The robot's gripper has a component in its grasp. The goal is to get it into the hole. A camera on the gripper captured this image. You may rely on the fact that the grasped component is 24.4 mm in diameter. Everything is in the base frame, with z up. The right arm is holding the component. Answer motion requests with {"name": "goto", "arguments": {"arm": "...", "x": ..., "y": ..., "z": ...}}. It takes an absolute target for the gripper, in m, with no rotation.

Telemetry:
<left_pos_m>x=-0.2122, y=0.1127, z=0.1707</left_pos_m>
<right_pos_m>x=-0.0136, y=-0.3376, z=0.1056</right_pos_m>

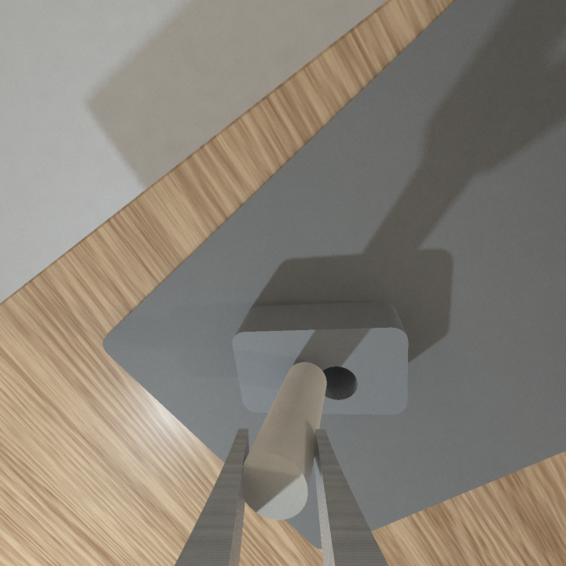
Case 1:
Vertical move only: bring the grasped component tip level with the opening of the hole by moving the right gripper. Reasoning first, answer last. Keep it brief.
Now at x=-0.0136, y=-0.3376, z=0.1056
Move by x=0.0000, y=0.0000, z=-0.0063
x: -0.0136 + 0.0000 = -0.0136
y: -0.3376 + 0.0000 = -0.3376
z: 0.1056 - 0.0063 = 0.0993
Final answer: {"name": "goto", "arguments": {"arm": "right", "x": -0.0136, "y": -0.3376, "z": 0.0993}}
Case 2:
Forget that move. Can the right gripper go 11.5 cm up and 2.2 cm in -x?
{"name": "goto", "arguments": {"arm": "right", "x": -0.0356, "y": -0.3376, "z": 0.2206}}
